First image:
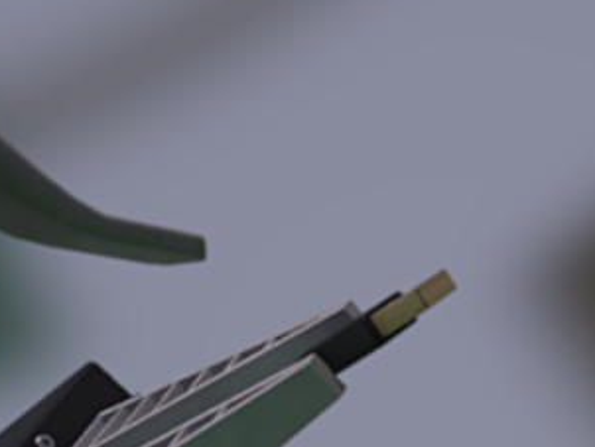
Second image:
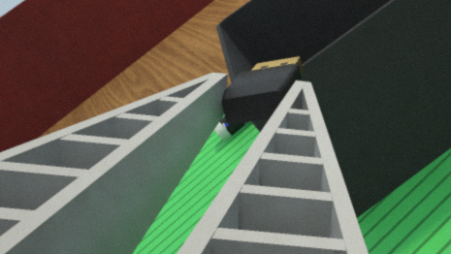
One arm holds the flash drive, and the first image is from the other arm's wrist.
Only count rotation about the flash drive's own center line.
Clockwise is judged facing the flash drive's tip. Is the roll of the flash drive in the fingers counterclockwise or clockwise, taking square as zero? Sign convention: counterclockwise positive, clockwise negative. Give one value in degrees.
-16

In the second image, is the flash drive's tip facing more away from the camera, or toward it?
Away

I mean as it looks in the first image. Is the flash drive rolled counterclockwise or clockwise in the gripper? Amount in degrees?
Clockwise, 16°

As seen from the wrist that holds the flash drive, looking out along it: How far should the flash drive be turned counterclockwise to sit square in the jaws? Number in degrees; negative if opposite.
-16

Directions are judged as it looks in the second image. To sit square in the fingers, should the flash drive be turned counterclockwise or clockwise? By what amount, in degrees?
Clockwise, 16°
